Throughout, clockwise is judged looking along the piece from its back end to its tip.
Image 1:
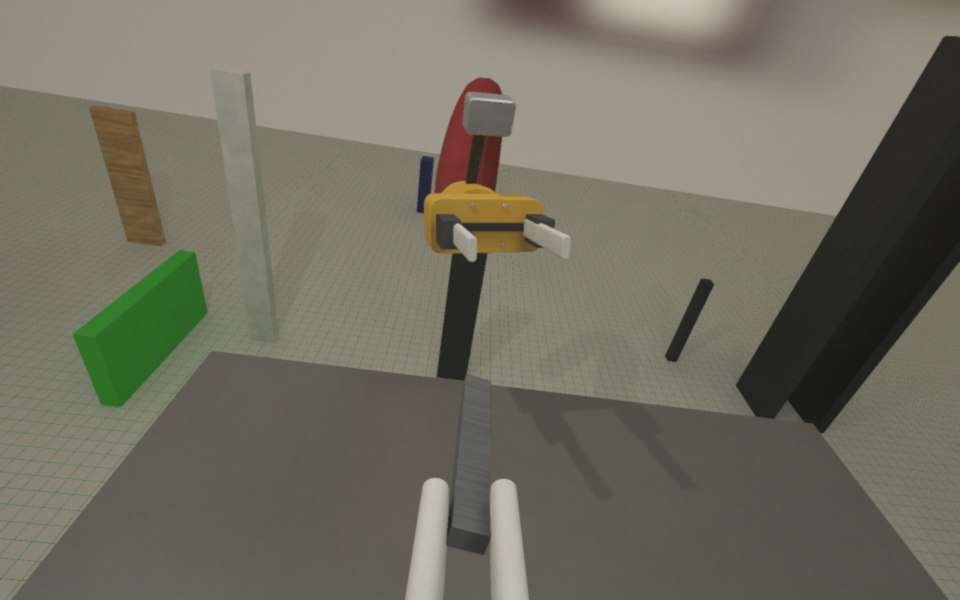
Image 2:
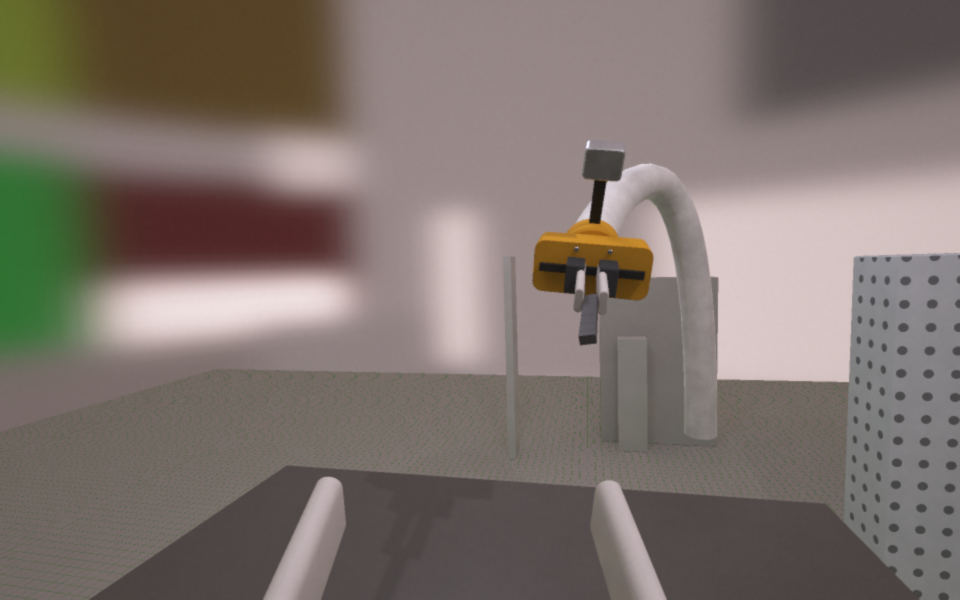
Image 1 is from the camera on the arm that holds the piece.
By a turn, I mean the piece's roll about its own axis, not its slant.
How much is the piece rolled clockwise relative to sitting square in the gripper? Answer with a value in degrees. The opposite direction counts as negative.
16
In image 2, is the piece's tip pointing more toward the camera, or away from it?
Toward
